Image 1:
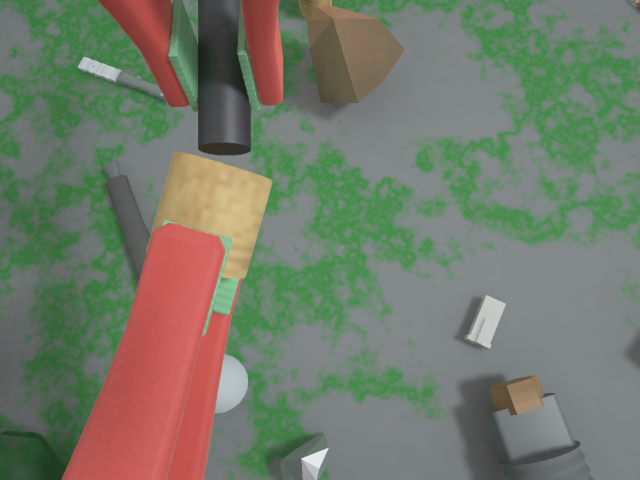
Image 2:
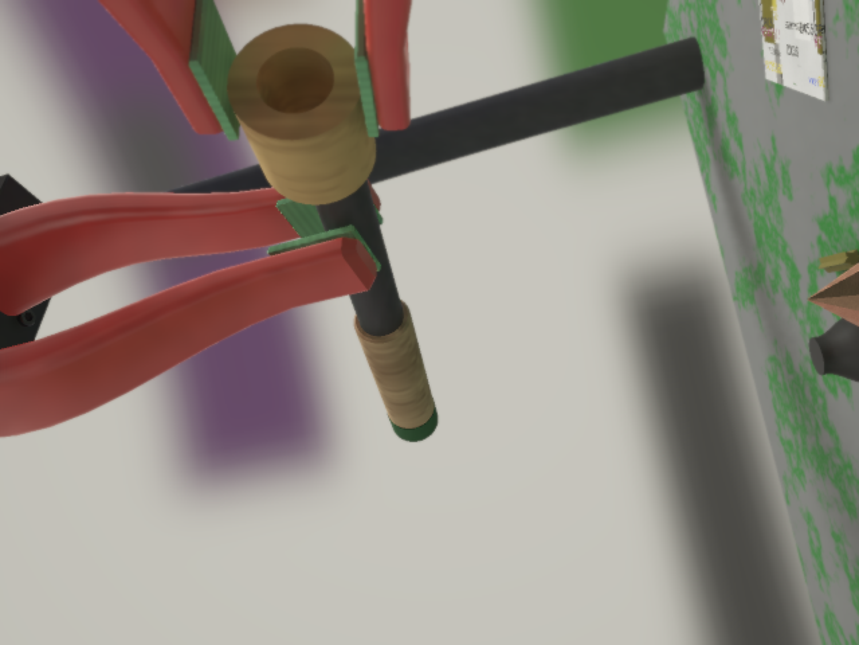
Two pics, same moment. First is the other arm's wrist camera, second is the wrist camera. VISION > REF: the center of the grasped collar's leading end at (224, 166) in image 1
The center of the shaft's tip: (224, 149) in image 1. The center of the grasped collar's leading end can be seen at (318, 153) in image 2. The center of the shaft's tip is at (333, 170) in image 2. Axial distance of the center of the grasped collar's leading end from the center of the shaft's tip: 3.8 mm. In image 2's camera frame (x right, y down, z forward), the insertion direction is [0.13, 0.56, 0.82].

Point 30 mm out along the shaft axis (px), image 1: (225, 303)
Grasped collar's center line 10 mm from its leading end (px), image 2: (307, 119)
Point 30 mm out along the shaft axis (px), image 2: (280, 7)
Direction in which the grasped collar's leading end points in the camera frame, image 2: [0.02, 0.30, 0.95]
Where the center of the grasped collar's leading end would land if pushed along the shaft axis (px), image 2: (324, 170)
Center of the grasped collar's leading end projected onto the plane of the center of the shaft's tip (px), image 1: (224, 147)
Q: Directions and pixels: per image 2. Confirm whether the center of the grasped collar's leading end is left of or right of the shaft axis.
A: Left
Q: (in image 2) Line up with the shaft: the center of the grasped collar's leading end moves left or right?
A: Right
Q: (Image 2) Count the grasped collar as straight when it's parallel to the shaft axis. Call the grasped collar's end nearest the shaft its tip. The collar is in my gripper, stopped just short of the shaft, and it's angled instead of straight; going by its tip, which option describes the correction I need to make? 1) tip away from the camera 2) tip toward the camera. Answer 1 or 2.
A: 2
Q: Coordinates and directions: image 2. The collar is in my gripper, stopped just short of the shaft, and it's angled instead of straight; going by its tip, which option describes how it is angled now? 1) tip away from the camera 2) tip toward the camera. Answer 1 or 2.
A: 1
